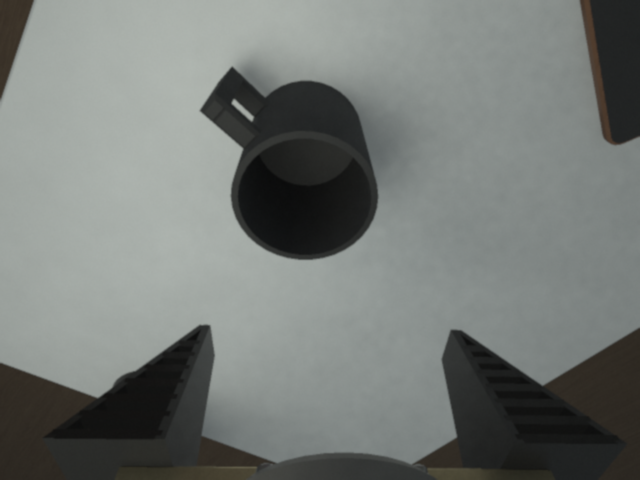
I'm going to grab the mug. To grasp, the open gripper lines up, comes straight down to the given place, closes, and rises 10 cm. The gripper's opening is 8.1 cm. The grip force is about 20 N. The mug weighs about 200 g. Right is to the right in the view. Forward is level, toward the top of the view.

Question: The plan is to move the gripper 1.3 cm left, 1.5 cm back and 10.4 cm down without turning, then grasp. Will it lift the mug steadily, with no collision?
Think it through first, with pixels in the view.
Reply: Open fingertips: (229, 217) and (372, 221)
Their height above the table: 7.0 cm
Way in: clear.
The fingers overlap it by 1.6 cm from their tips.
Width at the pads: 7.1 cm
Once gripped, the pads press on it about 5° from head-on.
Weight: about 200 g
Center of mass: (298, 154), 2.6 cm horizontally from the middle of where it's gripped
The pads can hold that.
Answer: Yes.

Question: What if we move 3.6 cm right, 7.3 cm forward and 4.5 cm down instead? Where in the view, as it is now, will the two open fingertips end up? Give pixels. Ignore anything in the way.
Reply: (315, 85) and (554, 94)

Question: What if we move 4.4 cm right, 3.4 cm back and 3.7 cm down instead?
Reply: (333, 328) and (506, 331)
